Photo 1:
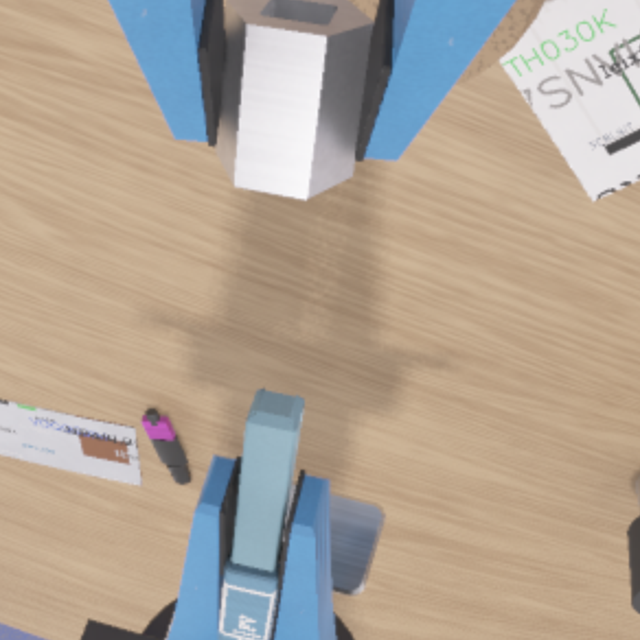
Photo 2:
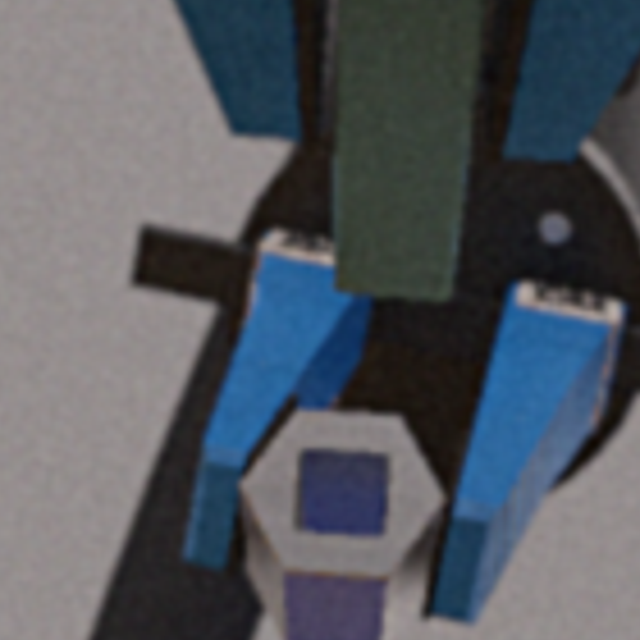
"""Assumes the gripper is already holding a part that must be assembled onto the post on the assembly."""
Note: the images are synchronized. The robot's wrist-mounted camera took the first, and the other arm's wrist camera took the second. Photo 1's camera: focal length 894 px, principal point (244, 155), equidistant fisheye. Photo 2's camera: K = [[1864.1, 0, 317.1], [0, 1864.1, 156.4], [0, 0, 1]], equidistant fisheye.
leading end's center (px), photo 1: (283, 165)
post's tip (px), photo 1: (276, 403)
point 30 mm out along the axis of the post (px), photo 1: (293, 272)
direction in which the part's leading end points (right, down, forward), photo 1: [-0.08, 0.88, 0.46]
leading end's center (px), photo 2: (342, 492)
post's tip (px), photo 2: (394, 257)
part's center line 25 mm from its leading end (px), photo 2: (340, 576)
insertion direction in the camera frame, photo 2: [0.00, -0.55, -0.83]
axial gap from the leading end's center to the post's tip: 49.5 mm
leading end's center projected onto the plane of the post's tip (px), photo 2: (350, 252)
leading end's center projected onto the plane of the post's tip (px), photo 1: (257, 400)
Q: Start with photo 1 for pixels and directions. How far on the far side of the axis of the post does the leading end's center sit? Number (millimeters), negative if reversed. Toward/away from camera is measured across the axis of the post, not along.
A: +0.4
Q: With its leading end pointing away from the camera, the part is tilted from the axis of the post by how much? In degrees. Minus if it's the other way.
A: 0
